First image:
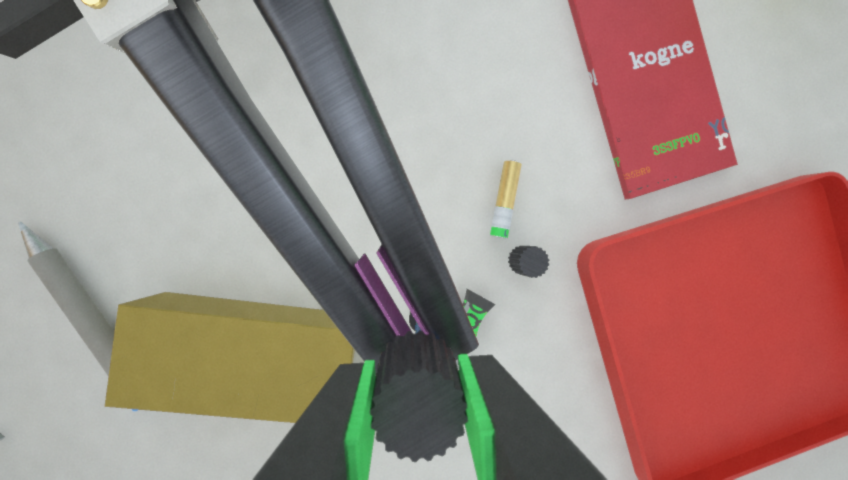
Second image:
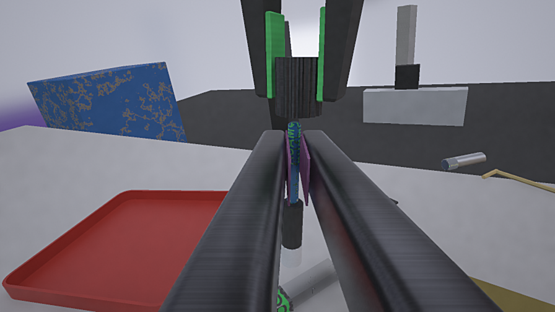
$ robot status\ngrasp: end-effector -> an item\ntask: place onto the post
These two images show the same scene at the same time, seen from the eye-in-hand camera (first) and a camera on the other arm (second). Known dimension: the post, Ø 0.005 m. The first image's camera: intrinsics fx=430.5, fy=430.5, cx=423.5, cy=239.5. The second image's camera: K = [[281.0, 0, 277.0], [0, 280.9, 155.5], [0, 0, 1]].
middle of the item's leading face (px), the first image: (417, 368)
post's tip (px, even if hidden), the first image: (423, 361)
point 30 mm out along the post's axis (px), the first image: (423, 429)
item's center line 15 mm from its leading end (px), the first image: (418, 401)
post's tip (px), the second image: (294, 121)
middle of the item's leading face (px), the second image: (298, 113)
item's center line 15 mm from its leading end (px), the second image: (299, 72)
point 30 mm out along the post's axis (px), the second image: (296, 37)
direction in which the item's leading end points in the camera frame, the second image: [0.01, 0.94, 0.34]
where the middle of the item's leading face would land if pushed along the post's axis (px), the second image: (298, 122)
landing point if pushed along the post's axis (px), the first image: (417, 362)

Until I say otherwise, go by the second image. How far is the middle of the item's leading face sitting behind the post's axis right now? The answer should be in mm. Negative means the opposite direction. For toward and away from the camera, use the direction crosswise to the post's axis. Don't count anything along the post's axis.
-0.5

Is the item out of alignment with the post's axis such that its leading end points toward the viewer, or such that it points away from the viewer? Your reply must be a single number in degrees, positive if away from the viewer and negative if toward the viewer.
-3

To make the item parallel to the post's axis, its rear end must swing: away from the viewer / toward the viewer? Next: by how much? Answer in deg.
toward, 3°
